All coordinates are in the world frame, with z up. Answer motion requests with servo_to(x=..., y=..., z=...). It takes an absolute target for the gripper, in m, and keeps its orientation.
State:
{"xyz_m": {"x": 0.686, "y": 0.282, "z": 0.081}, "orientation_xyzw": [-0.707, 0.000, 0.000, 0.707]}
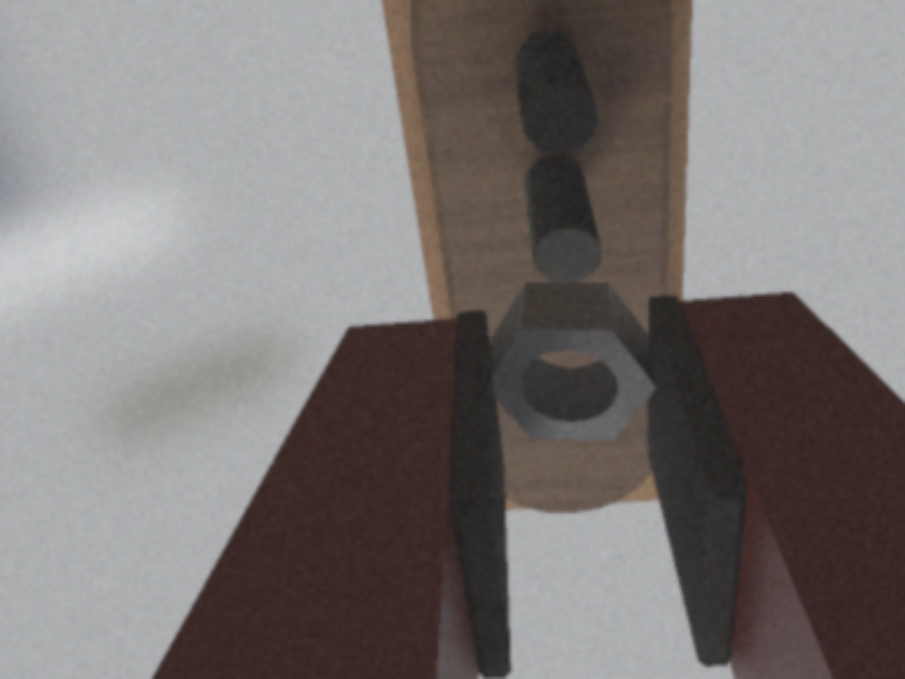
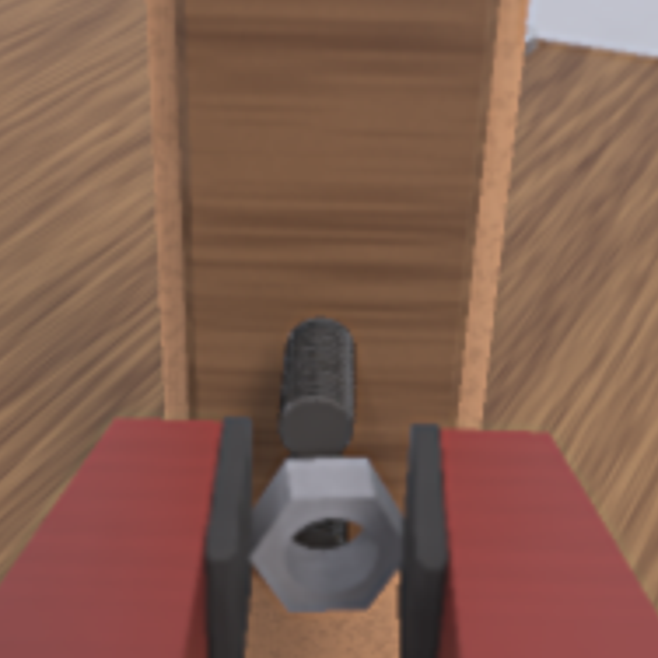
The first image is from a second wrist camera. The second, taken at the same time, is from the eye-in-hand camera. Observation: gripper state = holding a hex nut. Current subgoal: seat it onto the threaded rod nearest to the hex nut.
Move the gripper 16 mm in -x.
servo_to(x=0.670, y=0.282, z=0.081)
